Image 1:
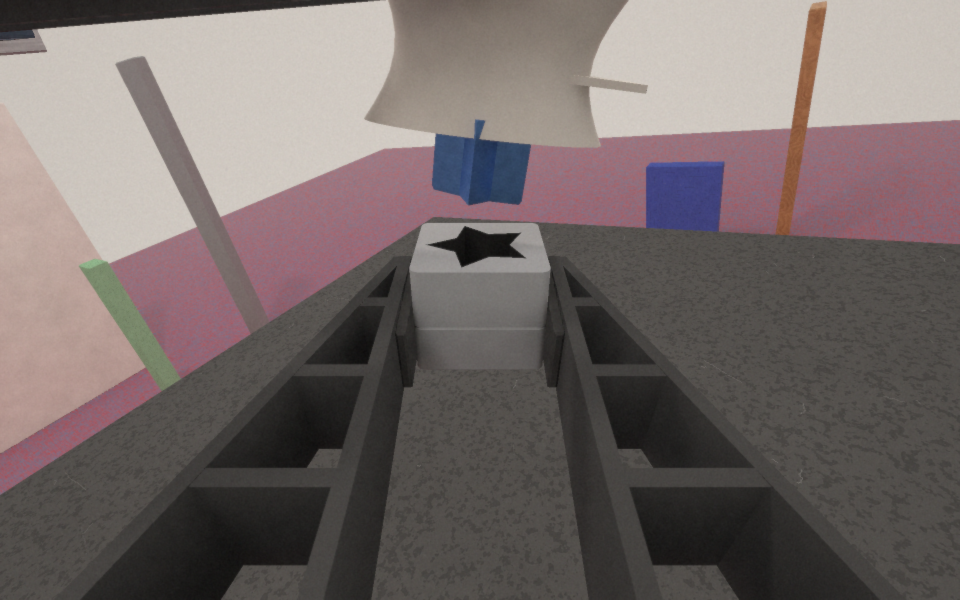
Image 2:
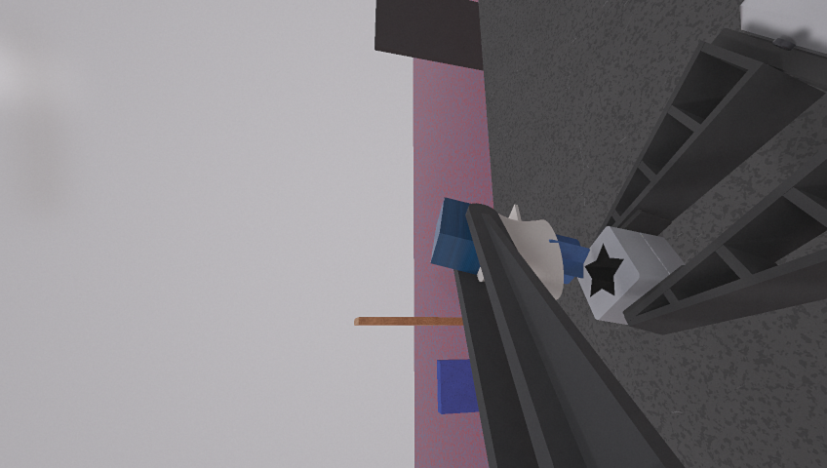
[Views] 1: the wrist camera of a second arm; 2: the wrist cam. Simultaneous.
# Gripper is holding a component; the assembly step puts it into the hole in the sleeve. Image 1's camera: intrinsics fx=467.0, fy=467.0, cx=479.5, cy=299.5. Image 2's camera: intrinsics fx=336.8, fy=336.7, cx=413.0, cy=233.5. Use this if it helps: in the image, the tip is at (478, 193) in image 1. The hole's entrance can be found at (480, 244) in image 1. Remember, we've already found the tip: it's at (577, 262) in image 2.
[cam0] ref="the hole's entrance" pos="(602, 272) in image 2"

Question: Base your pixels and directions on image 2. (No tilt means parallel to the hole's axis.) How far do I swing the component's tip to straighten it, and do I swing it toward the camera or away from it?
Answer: 6.5°, away from the camera
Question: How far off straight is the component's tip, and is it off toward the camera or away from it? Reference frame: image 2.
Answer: 6.5°, toward the camera
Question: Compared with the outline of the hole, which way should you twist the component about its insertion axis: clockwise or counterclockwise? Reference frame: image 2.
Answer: Twist it clockwise.
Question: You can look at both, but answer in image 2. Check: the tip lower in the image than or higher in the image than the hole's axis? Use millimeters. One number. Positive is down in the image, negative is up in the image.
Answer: -2
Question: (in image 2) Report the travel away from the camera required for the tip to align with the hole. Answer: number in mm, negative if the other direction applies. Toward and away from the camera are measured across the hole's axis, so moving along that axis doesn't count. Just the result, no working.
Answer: 2
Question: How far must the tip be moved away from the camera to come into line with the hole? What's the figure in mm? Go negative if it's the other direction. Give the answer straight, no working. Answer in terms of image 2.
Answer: 2
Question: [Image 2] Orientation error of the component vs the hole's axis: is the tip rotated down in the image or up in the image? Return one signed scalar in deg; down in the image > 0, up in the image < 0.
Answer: 3.2
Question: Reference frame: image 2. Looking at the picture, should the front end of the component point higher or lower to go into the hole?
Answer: higher
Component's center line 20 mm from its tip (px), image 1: (492, 84)
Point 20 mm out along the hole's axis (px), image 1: (480, 150)
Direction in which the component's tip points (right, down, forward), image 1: [-0.12, 0.87, 0.47]
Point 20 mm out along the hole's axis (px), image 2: (554, 263)
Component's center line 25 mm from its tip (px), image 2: (513, 246)
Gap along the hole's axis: 12 mm
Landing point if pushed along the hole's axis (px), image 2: (606, 268)
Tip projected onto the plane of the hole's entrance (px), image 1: (478, 249)
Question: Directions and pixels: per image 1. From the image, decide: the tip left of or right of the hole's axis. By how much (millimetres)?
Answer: 0 mm
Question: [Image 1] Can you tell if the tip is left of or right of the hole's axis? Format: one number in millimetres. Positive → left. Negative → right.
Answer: 0
